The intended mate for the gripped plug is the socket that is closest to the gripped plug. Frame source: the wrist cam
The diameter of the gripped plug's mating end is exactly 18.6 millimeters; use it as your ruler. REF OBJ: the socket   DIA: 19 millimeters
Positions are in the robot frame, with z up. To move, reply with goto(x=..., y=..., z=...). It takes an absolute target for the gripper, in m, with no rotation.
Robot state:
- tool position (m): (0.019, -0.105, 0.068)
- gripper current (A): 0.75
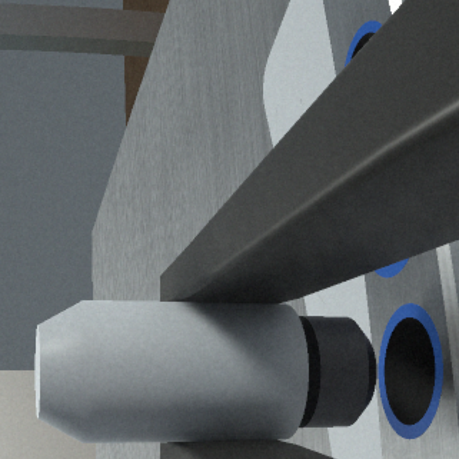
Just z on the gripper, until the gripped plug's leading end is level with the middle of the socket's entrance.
goto(x=0.019, y=-0.105, z=0.058)
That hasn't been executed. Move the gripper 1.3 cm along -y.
goto(x=0.019, y=-0.118, z=0.068)
